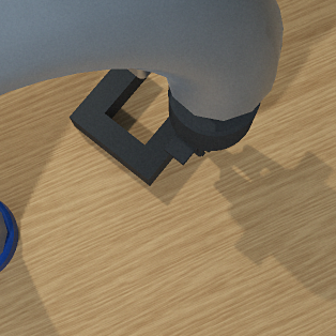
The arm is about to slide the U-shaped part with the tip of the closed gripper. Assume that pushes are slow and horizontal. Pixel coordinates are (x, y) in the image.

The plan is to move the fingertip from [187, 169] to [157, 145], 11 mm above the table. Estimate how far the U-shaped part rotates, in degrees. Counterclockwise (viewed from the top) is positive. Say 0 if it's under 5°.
0
